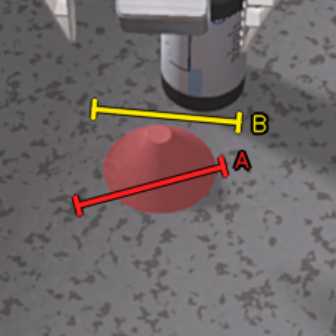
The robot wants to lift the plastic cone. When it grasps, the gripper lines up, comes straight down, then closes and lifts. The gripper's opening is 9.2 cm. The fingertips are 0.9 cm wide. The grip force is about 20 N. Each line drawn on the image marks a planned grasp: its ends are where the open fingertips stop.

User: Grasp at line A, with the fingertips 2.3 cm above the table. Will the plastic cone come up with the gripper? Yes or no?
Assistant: No
